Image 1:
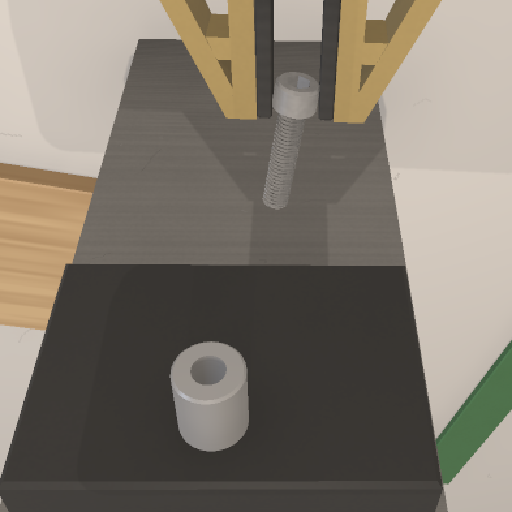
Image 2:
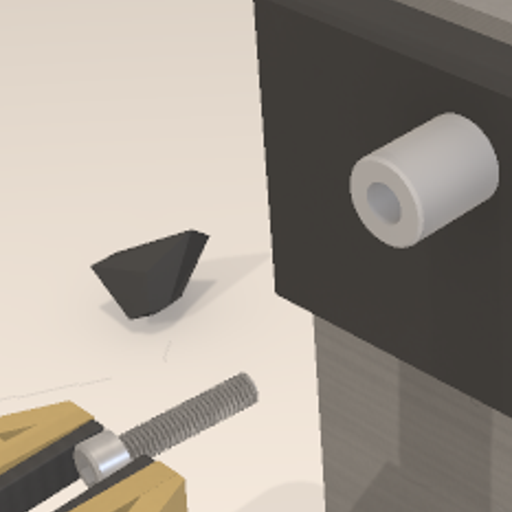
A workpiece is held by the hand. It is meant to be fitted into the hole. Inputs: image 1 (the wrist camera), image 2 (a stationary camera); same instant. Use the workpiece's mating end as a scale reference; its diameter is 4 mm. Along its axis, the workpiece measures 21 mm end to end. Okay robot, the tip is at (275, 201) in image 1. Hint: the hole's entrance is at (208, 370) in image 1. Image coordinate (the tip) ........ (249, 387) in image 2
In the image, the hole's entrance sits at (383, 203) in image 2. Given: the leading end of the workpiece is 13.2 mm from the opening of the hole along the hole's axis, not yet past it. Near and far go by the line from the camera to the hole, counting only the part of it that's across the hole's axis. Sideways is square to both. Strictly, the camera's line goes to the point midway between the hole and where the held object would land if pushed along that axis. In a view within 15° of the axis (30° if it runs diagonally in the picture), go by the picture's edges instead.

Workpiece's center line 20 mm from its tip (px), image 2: (94, 467)
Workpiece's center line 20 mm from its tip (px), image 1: (297, 87)
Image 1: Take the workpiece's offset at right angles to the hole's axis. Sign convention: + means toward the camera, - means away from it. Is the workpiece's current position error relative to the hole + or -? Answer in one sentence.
The error is -.
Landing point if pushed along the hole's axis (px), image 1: (275, 261)
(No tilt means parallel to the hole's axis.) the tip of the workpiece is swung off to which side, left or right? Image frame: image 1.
left
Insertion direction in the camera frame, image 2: [0.64, -0.39, 0.66]
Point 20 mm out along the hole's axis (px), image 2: (248, 282)
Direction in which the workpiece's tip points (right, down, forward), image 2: [0.75, -0.37, 0.55]
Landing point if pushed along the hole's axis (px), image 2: (332, 335)
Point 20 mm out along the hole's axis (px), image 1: (198, 274)
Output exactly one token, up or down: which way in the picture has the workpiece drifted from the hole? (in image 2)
down
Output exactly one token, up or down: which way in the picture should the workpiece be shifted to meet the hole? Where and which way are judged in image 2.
up
